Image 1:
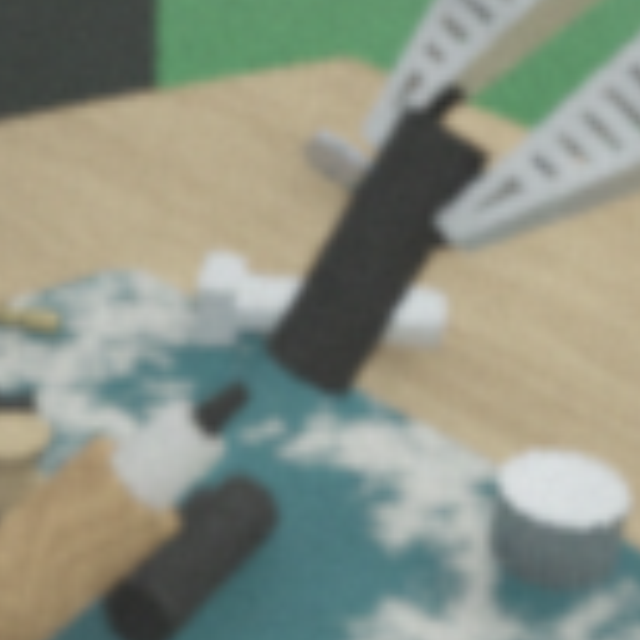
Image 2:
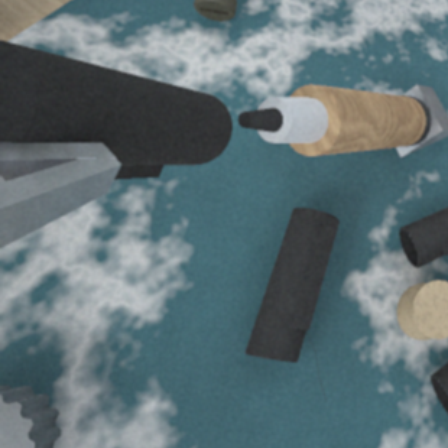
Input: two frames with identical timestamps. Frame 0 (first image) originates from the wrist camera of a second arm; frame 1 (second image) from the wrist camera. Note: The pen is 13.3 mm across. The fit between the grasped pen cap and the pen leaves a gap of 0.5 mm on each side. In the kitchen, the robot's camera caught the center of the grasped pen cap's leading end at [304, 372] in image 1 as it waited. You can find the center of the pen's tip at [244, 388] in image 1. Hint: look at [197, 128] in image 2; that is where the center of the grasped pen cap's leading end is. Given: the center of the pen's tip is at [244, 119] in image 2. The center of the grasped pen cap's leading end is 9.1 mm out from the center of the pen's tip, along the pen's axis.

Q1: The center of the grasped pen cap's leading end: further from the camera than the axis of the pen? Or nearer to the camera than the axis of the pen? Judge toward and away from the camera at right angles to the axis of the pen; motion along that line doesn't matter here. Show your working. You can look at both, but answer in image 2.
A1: Image 2: leading end at [197, 128], pen at [244, 119]
Image 1: leading end at [304, 372], pen at [244, 388]
Let g be the gap along the axis, d the offset away from image 2's camera, and s the offset downward in image 2
s ≈ 2.0 mm
In image 2 it looks 9.7 mm out along the axis: 0.71 g + 0.7 d - 0.01 s = 9.7
In image 1 it looks 4.6 mm across the axis (down is positive): 1.0 d + 0.02 s = 4.6
Solving: g = 9.2 mm, d = 4.6 mm
So: Further

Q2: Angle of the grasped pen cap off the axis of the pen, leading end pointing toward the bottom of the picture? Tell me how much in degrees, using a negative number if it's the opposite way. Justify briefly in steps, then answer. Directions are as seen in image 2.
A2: Leading end at [197, 128]
30 mm back along its center line: [87, 115]
If it were straight, that would be at [39, 130]
The difference has a component of 15.4 px toward the top of the picture
At about 6.07 px/mm, that's 15.4 / 6.07 = 2.5 mm
Its tail end leans asin(2.5 / 30) = 5° that way, so its leading end points toward the bottom of the picture
So: 5

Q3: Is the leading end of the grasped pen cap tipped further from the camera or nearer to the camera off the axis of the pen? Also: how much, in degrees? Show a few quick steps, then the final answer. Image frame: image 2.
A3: If it were straight, the grasped pen cap would be seen about 50° from end-on
It's seen about 32° from end-on
Its tail end leans 50 - 32 = 18° nearer to the camera, so its leading end points further from the camera
So: Further, 18°
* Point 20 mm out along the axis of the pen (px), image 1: [335, 309]
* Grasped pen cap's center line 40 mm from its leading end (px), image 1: [427, 165]
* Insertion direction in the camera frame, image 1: [-0.75, 0.62, 0.23]
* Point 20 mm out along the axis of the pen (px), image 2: [167, 119]
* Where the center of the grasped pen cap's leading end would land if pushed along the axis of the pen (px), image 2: [230, 128]
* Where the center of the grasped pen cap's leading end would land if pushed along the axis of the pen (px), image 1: [263, 407]

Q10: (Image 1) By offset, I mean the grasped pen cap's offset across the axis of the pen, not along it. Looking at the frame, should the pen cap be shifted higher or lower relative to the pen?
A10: Higher

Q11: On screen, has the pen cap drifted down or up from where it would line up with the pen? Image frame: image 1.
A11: Down
